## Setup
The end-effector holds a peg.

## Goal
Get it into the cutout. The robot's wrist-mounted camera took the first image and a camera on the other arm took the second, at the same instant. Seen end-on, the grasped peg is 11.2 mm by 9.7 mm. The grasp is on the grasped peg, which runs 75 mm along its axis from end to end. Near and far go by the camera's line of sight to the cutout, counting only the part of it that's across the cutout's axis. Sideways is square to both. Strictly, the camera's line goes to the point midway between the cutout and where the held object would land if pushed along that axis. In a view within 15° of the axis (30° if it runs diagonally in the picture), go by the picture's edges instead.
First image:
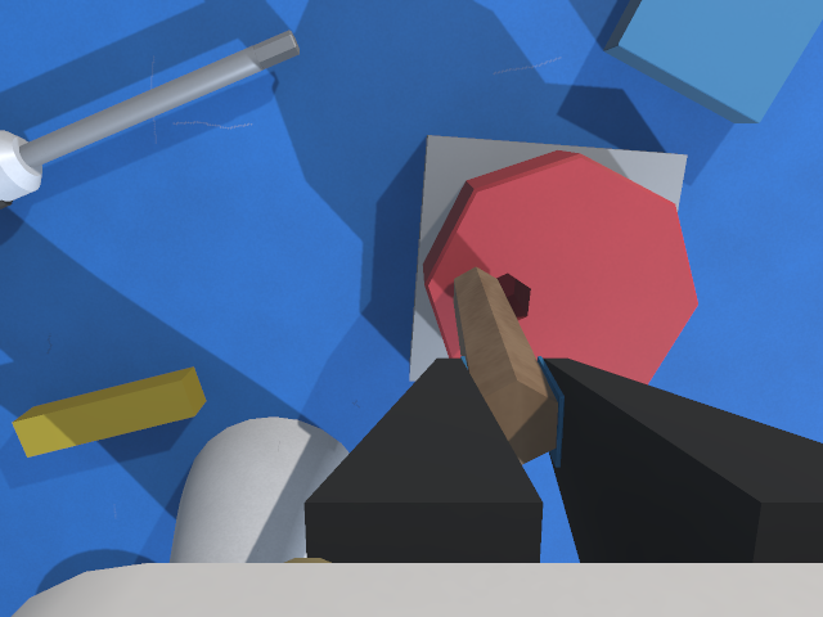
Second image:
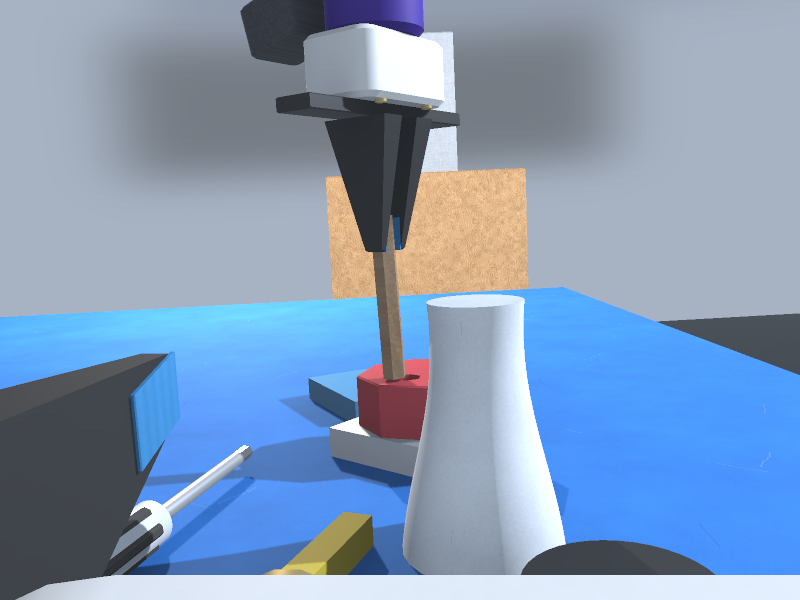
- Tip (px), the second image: [394, 376]

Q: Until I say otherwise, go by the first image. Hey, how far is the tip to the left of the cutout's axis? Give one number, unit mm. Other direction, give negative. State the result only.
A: +5.0
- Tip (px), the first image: [475, 291]
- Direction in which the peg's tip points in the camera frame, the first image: [0.03, -0.24, 0.97]
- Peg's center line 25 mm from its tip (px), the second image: [390, 324]

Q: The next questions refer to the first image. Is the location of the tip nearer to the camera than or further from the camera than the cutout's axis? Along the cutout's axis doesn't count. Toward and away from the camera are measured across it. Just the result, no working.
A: Nearer

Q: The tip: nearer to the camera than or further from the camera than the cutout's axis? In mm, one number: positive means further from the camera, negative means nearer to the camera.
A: -5.3
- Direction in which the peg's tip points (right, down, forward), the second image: [0.08, 0.99, 0.13]
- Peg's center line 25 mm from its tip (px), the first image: [483, 319]
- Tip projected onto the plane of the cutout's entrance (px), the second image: [394, 379]
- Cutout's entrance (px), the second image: [407, 377]
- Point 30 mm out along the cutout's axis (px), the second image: [404, 314]

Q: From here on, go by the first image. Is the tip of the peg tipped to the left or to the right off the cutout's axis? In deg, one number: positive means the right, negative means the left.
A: +1
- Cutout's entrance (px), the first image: [504, 300]

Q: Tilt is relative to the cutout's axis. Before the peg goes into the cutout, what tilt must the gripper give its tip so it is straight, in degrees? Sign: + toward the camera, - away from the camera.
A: +2°

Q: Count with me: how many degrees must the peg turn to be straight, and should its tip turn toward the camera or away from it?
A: 2 degrees, toward the camera.
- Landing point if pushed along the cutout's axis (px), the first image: [474, 289]

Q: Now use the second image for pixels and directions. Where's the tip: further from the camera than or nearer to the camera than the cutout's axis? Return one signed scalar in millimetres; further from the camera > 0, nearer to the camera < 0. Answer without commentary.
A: -4.0

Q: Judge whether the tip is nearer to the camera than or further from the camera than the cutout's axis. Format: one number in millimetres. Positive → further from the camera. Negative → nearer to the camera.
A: -4.0
